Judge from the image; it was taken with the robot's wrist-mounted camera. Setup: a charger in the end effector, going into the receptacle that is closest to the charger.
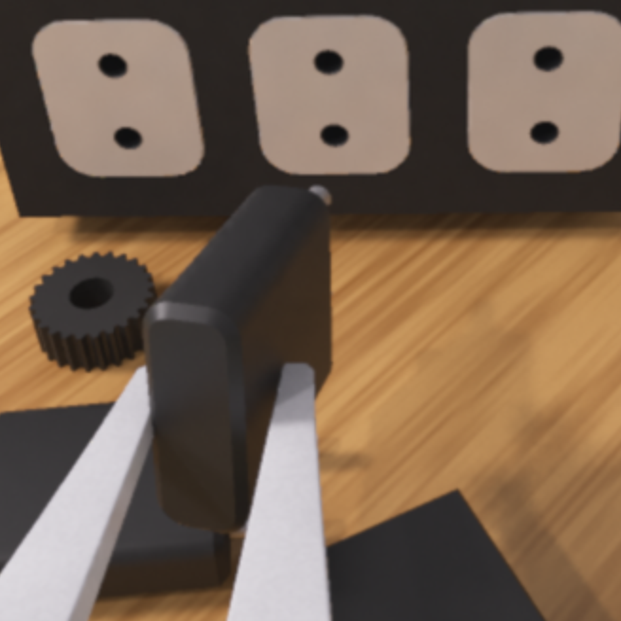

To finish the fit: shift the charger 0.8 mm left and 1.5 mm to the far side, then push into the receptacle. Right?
Not yet. Swing the charger's back end 15° right and 15° to the far side, pivoting on its tip. Then make that move, and push it straight in.
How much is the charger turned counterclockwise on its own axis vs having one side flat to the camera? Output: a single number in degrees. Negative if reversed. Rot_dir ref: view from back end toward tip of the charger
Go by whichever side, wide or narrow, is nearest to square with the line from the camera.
32
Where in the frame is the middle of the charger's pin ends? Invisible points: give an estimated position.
(320, 244)
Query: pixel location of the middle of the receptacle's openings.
(331, 99)
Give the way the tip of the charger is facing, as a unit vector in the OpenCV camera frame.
[0.25, -0.37, 0.90]
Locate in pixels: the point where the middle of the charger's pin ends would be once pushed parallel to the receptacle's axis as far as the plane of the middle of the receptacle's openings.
(336, 94)
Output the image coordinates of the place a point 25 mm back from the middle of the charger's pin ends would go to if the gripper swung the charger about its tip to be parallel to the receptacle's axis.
(310, 346)
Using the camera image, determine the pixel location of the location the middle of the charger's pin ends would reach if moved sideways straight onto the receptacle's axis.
(315, 250)
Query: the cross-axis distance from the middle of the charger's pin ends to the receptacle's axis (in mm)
1.7
